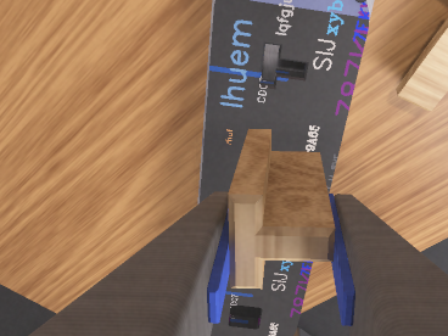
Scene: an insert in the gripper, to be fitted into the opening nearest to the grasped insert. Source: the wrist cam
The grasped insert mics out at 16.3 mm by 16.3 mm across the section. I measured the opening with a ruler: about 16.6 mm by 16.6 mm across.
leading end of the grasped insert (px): (284, 162)
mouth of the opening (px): (284, 68)
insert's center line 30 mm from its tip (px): (282, 219)
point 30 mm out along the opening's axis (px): (283, 99)
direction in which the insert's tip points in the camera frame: [0.02, -0.30, 0.95]
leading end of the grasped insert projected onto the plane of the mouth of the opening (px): (285, 54)

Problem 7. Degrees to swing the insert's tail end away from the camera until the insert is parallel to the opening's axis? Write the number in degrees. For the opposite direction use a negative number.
12

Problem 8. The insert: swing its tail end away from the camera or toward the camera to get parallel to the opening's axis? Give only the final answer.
away

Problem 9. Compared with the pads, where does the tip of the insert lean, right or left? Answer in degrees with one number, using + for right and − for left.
0

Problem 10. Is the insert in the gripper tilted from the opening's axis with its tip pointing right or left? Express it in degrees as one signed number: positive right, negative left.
0

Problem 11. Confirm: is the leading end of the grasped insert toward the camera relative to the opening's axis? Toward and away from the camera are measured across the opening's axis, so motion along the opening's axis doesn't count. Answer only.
yes

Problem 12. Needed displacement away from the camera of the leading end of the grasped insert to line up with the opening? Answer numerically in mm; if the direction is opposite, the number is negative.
6

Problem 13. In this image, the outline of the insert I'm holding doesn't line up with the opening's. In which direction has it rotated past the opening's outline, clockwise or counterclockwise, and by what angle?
Counterclockwise, 8°.
